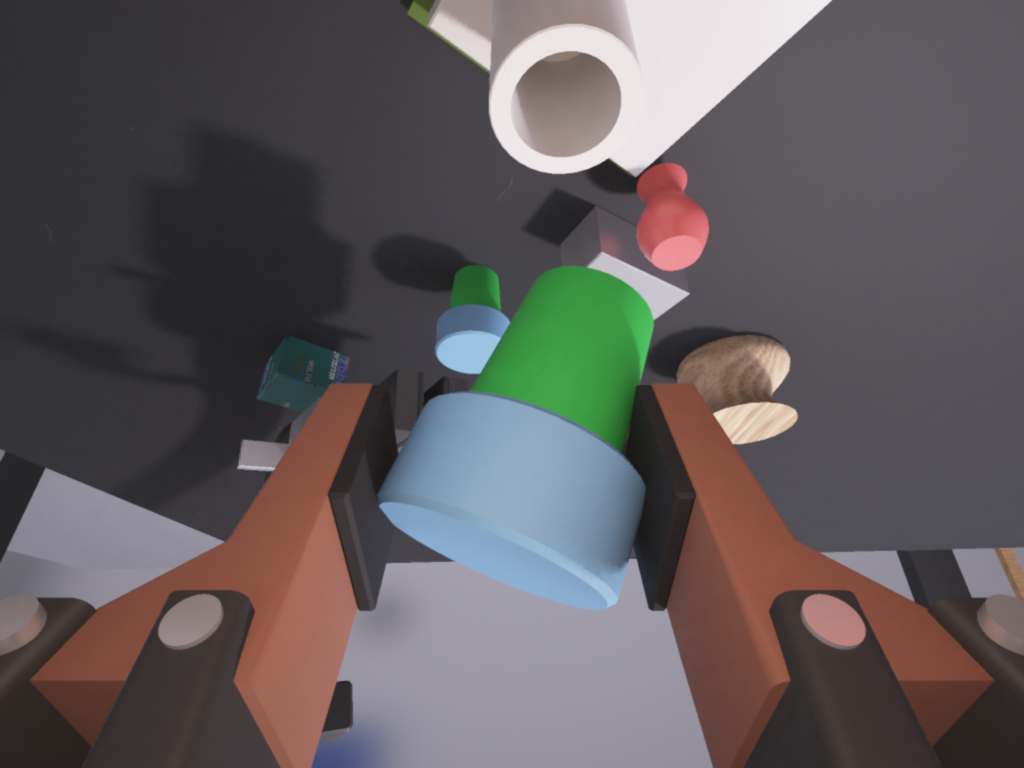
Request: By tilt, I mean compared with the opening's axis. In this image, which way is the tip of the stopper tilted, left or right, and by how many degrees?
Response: Right, 22 degrees
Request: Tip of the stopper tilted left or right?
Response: Right
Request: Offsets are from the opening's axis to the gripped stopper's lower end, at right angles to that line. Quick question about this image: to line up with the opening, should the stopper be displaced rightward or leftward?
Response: It should be displaced leftward.
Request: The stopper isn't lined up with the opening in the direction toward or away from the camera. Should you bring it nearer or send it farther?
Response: Nearer
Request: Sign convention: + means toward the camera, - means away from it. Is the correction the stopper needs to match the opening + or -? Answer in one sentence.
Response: The correction is +.
